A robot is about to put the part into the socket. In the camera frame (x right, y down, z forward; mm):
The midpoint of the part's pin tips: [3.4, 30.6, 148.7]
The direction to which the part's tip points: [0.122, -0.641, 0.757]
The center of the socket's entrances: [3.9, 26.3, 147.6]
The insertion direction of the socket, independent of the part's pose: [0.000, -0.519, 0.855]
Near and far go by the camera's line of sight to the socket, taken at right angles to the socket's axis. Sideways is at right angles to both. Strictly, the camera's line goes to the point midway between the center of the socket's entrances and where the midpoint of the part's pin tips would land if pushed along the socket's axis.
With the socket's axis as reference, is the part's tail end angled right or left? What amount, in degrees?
Left, 7 degrees

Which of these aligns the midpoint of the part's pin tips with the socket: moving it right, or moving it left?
Right

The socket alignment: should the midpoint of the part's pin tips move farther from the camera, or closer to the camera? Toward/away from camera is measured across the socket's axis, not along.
Closer

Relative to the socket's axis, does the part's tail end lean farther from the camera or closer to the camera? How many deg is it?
Farther, 9 degrees
